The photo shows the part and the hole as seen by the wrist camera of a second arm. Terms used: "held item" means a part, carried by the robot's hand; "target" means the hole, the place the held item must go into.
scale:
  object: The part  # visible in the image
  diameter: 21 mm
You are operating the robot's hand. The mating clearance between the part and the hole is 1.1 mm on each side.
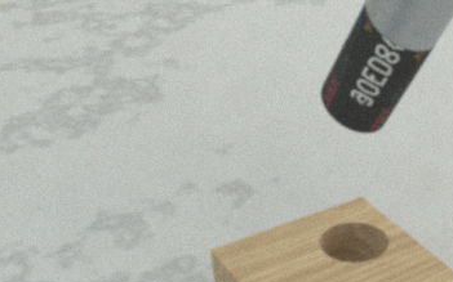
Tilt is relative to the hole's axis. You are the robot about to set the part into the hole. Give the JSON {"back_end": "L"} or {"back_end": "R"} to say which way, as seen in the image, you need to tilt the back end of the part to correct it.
{"back_end": "L"}
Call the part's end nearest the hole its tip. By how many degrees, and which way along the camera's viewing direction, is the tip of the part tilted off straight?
20° away from the camera
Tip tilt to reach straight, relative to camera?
20° toward the camera.
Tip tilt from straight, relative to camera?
20° away from the camera.
